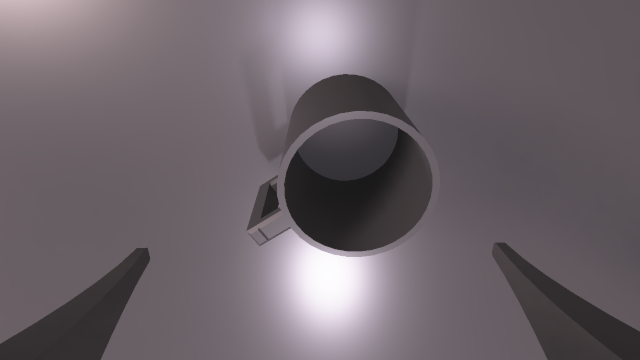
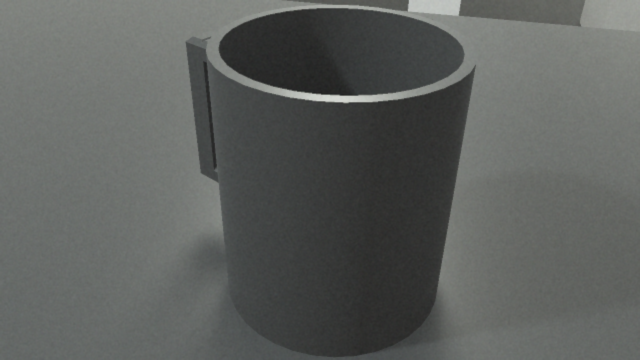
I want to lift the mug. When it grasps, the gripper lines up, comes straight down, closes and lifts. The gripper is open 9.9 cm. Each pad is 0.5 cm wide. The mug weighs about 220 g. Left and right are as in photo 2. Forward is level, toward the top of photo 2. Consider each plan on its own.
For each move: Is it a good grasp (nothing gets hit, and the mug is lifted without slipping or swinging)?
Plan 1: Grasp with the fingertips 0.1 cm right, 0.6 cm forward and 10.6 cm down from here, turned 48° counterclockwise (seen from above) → No.
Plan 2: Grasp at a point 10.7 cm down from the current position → No.
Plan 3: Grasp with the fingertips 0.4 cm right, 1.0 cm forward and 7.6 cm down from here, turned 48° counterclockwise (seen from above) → No.
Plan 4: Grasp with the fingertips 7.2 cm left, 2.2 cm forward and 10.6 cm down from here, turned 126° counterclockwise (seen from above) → No.
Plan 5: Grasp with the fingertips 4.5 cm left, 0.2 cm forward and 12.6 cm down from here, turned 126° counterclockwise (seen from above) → Yes.
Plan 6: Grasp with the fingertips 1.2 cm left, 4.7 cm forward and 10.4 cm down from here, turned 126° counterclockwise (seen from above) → No.
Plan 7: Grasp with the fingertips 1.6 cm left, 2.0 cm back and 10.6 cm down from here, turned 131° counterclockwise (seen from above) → Yes.
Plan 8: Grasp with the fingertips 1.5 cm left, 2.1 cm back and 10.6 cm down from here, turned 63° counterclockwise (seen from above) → Yes.
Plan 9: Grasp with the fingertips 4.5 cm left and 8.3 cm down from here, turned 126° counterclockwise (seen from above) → No.
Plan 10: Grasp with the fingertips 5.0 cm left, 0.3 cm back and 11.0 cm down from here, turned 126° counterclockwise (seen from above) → Yes.
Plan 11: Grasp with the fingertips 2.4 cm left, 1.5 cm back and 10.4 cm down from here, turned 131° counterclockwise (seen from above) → Yes.
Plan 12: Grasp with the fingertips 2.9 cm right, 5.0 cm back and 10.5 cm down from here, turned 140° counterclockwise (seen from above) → No.
